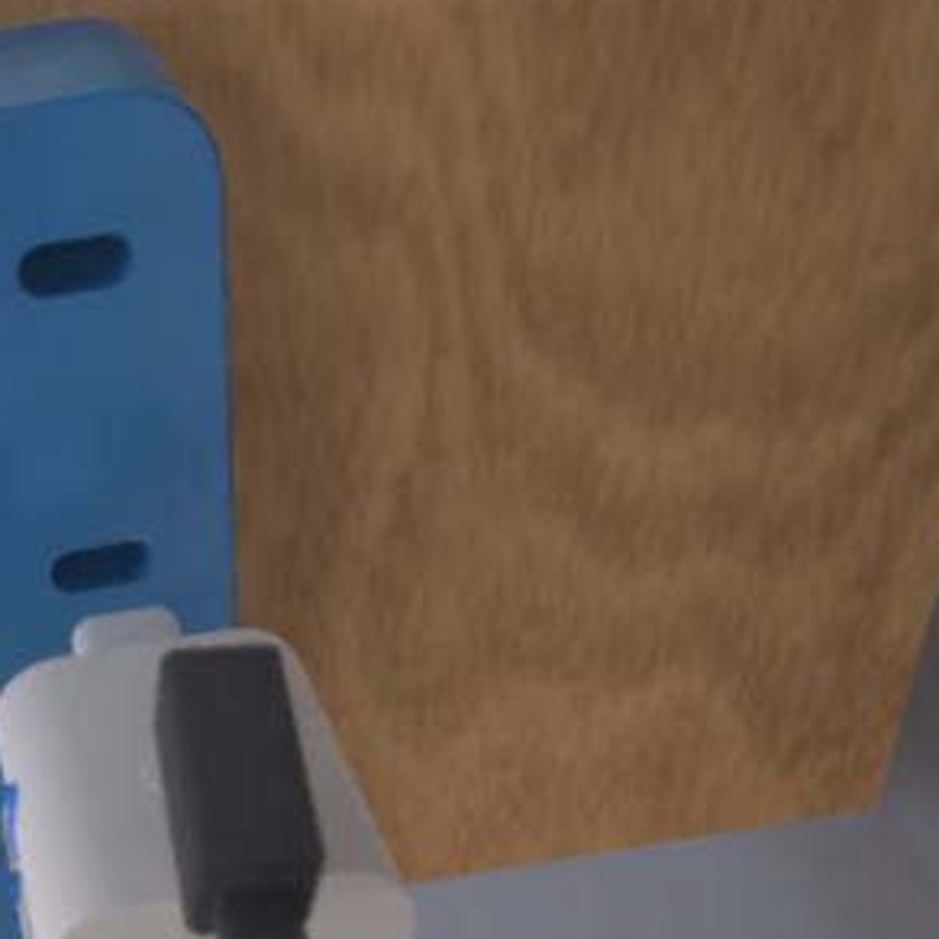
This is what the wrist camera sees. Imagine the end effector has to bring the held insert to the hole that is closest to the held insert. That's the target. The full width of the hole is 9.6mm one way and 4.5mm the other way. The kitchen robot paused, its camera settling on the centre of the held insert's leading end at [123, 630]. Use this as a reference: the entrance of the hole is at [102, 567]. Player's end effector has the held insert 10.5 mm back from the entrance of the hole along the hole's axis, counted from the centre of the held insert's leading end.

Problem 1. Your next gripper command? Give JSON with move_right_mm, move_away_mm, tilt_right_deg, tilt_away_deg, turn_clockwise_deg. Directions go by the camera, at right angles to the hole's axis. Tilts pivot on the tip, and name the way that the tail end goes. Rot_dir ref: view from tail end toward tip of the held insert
{"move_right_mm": -0.1, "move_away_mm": -0.1, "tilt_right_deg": 0, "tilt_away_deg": 0, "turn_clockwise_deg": 0}
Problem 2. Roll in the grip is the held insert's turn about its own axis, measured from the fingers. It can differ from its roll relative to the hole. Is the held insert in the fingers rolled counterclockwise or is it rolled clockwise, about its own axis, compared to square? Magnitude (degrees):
Counterclockwise, 4°
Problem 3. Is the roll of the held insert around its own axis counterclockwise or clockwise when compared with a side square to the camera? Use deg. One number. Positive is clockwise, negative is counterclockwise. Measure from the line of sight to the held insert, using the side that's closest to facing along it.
+11
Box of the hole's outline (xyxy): [50, 541, 154, 592]
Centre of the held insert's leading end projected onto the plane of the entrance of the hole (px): [103, 568]
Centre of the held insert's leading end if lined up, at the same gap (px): [122, 630]
